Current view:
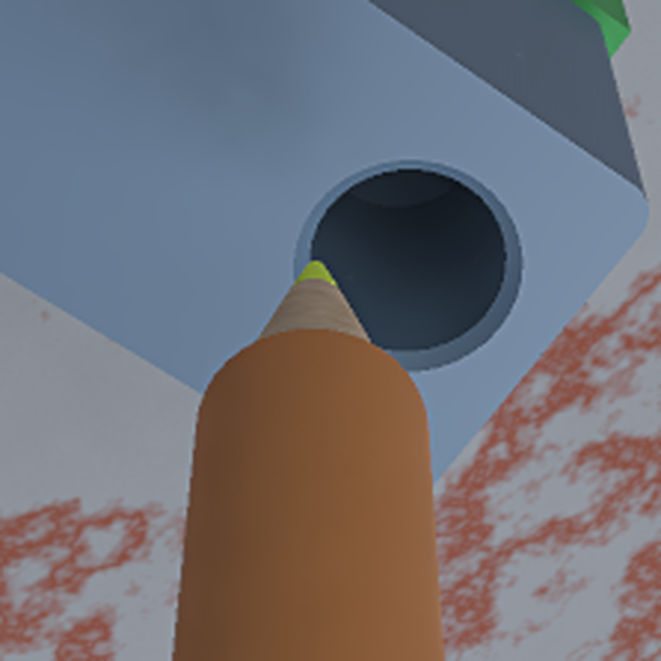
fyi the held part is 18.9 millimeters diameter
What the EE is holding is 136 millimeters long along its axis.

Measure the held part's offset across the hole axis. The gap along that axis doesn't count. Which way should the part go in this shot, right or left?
It should go right.
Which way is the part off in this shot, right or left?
It's off to the left.
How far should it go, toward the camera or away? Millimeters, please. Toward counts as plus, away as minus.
-6.0 mm
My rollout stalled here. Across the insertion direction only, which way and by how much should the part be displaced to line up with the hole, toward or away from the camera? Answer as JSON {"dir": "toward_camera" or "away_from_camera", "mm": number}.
{"dir": "away_from_camera", "mm": 6.0}
